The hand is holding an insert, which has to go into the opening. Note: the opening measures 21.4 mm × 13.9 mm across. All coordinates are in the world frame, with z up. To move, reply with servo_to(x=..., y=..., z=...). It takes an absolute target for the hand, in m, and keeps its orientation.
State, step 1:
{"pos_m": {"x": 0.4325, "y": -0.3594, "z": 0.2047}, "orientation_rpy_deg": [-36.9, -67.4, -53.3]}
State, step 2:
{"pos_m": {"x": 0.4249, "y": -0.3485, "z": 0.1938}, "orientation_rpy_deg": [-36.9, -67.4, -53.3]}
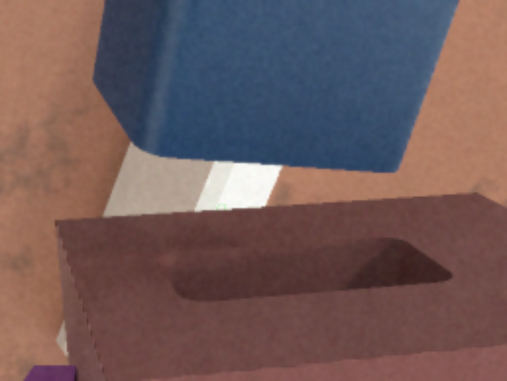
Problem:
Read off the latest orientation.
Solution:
[-36.9, -67.4, -53.3]

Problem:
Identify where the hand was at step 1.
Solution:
{"x": 0.4325, "y": -0.3594, "z": 0.2047}
